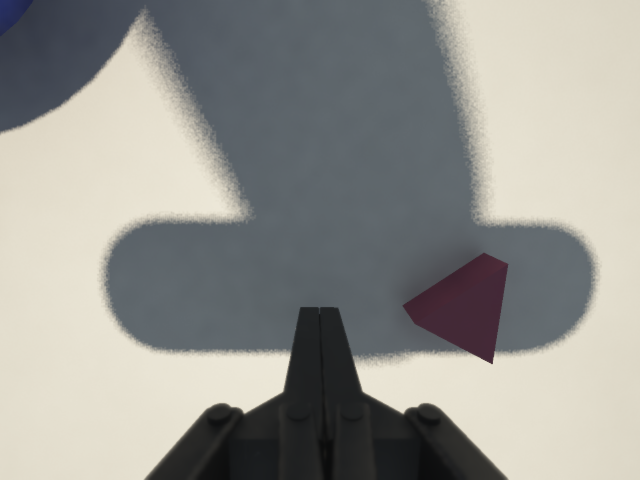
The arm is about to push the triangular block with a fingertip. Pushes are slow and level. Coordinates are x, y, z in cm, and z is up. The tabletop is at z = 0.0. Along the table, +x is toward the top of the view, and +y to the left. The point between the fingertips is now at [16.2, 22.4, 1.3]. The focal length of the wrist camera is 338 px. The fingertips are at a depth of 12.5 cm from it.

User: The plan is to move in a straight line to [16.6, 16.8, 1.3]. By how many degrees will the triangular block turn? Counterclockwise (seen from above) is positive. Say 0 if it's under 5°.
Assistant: 0

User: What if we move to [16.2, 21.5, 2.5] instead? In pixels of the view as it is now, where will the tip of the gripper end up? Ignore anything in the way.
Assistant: [345, 348]

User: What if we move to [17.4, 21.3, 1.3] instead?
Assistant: [348, 301]
